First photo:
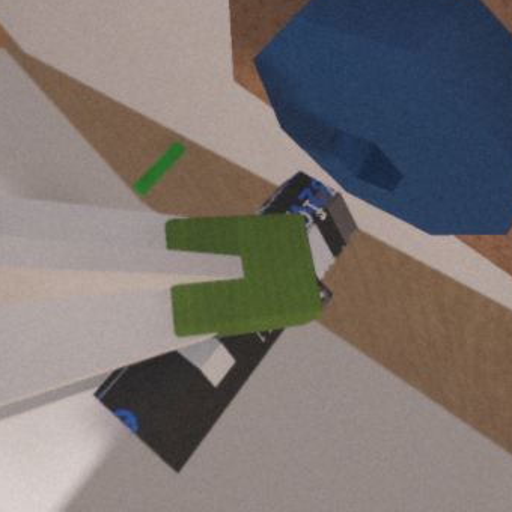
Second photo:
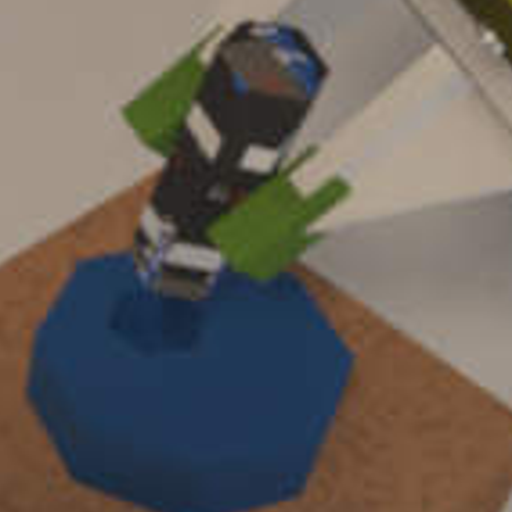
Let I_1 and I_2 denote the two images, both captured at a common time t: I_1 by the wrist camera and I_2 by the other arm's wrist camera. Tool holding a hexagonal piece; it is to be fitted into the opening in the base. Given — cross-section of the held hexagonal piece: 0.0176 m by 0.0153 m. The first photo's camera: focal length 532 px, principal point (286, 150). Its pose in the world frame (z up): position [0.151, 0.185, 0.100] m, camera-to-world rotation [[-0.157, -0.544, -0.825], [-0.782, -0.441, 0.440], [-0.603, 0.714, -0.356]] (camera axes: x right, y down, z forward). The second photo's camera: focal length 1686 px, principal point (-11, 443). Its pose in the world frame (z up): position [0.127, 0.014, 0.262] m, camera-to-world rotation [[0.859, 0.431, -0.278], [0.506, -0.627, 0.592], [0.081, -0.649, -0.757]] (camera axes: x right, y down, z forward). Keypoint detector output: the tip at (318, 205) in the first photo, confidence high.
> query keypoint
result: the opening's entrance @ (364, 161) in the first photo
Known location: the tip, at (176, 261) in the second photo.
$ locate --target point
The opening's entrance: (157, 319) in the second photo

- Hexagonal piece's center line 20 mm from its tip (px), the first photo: (253, 285)
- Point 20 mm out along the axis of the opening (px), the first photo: (304, 238)
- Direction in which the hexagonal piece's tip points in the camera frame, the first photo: [0.59, -0.63, 0.51]
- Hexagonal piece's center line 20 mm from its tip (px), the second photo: (213, 183)
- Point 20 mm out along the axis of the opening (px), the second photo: (176, 235)
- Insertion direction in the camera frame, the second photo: [-0.08, 0.65, 0.76]
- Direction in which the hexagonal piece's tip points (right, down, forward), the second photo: [-0.21, 0.54, 0.82]
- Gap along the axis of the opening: 13 mm
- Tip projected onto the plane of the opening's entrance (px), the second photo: (164, 315)
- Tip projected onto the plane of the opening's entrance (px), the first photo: (357, 156)
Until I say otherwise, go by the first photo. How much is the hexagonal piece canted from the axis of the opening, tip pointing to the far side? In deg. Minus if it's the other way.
10
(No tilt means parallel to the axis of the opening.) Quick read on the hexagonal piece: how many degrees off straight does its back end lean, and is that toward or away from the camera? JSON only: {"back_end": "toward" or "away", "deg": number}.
{"back_end": "toward", "deg": 10}
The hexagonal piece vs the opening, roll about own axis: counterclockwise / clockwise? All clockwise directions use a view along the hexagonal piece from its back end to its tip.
Clockwise
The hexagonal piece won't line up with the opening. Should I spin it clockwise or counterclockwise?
Spin it 17° counterclockwise.
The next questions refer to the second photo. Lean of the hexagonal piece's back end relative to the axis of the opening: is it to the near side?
Yes
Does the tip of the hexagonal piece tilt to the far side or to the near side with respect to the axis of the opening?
Far side
